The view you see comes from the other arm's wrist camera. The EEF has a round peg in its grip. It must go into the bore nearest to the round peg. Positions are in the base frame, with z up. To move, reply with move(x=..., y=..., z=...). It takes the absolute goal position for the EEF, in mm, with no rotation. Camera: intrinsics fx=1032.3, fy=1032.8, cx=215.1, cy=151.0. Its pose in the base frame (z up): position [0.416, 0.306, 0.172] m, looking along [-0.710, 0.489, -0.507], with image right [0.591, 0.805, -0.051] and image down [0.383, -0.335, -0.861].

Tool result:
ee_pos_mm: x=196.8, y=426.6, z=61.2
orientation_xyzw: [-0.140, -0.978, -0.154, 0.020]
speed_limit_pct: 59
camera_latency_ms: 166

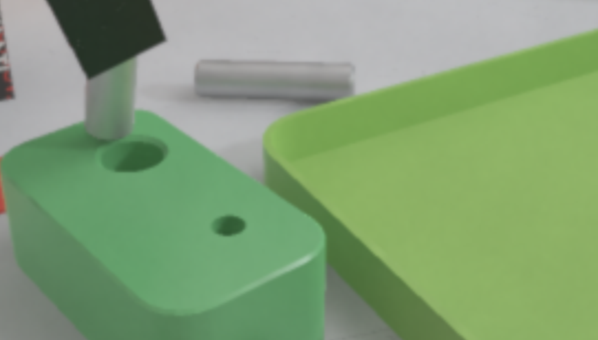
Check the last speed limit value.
59%
